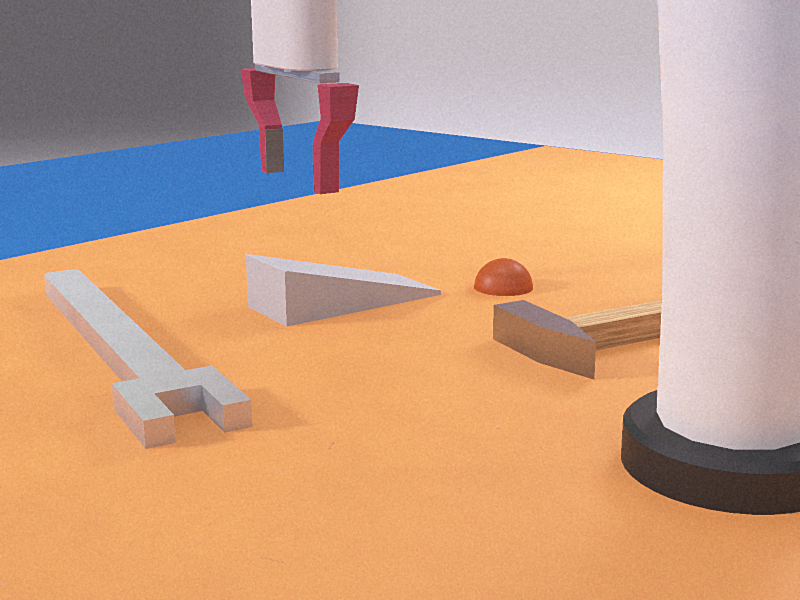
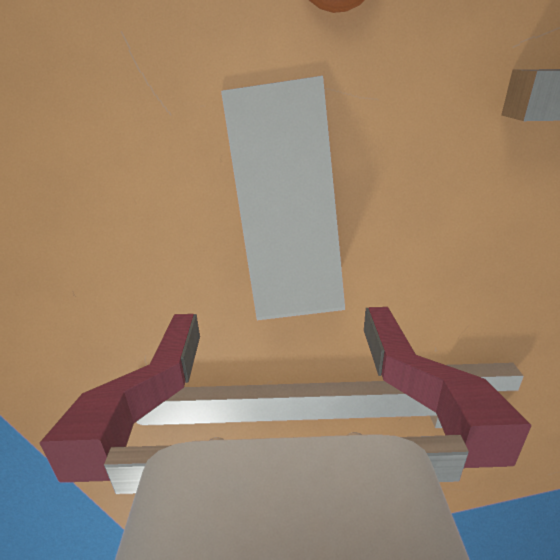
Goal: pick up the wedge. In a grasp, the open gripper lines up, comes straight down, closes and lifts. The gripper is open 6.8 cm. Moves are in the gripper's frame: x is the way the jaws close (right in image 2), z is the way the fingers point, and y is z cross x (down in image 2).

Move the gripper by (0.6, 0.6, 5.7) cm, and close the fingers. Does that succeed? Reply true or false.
true

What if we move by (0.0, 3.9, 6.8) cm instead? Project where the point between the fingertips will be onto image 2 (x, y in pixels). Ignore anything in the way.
(281, 308)

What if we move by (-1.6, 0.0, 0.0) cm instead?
(242, 323)

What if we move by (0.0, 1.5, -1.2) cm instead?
(283, 370)

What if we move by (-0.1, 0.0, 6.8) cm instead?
(277, 250)

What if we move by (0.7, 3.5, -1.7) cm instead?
(300, 412)

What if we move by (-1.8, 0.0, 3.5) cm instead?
(242, 281)

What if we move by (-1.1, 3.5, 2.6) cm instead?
(261, 349)

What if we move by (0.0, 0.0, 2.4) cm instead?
(280, 291)
